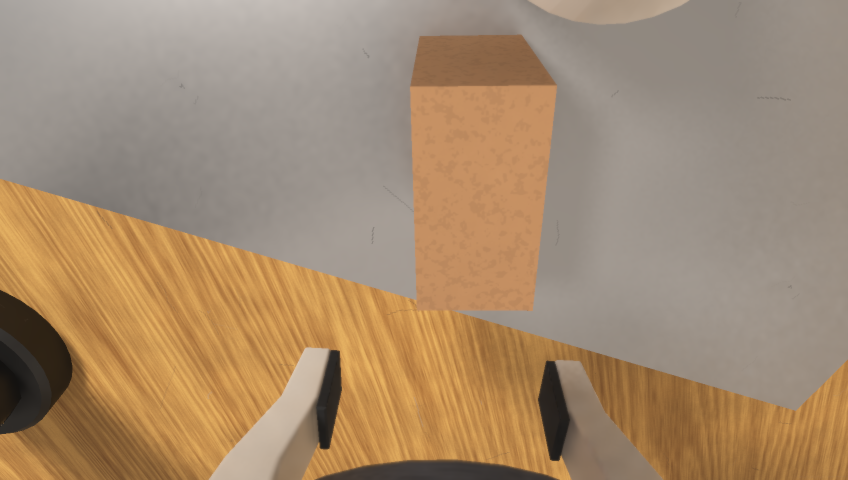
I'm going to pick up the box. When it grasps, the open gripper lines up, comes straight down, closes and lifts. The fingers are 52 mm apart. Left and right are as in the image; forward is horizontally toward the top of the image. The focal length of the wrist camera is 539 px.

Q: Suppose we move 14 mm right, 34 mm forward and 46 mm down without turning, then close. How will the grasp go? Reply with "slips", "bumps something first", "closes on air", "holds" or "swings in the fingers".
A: holds
